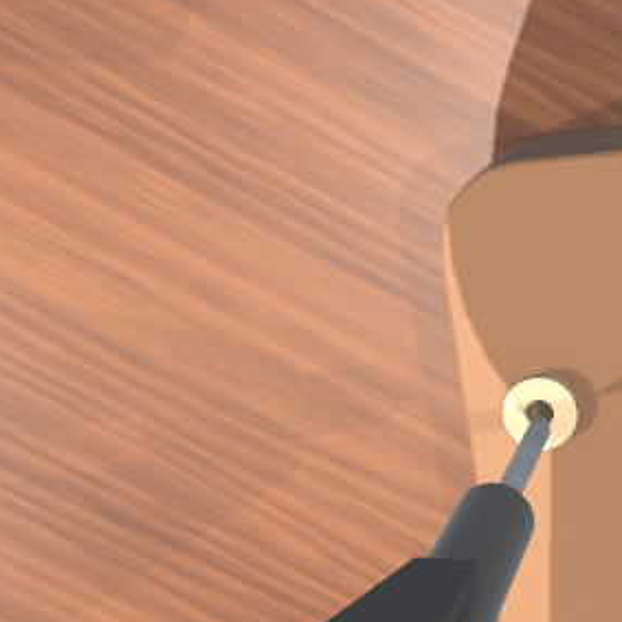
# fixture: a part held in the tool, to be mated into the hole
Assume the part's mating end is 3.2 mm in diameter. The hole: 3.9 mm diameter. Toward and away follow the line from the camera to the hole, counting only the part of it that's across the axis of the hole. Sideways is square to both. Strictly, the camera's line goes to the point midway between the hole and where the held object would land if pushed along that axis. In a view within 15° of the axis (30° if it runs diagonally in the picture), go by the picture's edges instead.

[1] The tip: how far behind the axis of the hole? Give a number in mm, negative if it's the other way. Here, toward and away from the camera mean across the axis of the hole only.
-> 0
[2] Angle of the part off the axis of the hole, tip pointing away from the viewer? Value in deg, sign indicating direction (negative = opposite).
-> 0
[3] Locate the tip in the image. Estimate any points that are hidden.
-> [544, 419]
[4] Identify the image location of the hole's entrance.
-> [539, 413]
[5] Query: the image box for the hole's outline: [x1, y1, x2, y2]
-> [526, 400, 553, 426]
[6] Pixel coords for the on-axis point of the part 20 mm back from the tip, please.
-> [521, 466]
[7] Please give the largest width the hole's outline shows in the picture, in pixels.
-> 27 px
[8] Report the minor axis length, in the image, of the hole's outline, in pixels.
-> 26 px
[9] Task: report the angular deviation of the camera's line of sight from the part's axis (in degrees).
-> 20°
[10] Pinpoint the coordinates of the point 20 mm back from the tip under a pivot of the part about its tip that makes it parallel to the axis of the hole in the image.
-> [521, 466]
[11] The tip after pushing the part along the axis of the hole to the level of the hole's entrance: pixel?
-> [547, 413]
